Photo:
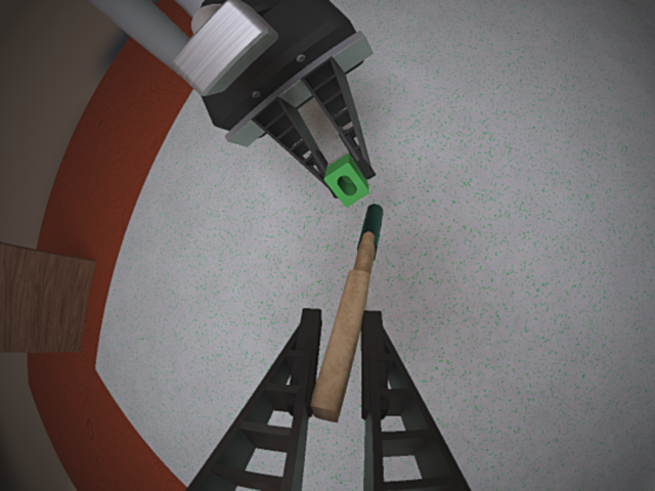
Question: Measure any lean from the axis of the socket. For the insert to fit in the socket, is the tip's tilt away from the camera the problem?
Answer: No
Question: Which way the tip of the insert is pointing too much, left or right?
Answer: It points too much to the right.
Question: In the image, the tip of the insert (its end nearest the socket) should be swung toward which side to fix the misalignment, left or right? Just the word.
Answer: left
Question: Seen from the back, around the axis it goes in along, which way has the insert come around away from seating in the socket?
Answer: Clockwise
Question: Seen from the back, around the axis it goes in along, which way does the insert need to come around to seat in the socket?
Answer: Counterclockwise
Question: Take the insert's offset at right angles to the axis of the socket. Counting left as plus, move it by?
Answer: 11.4 mm
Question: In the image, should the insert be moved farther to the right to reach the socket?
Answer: No
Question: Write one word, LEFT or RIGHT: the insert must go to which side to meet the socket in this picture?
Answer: LEFT
